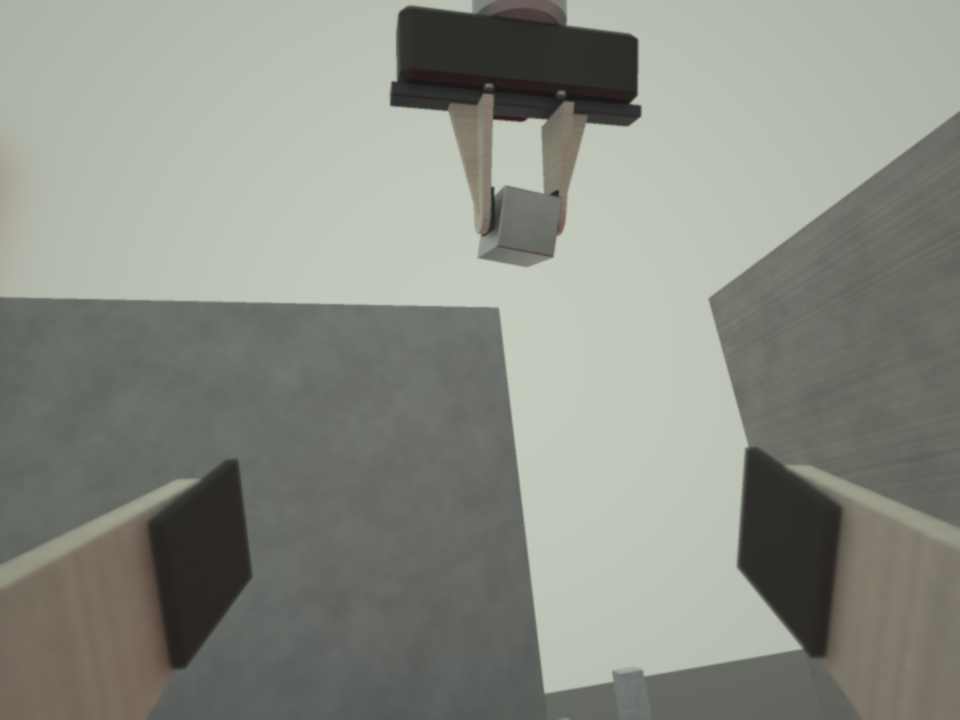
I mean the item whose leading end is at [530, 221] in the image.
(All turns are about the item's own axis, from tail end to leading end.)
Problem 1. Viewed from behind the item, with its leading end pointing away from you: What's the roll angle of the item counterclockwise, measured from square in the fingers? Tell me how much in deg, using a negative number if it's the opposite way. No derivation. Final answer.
9
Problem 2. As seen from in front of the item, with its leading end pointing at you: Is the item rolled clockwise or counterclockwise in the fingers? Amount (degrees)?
9° clockwise
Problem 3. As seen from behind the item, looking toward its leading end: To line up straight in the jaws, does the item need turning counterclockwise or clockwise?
clockwise
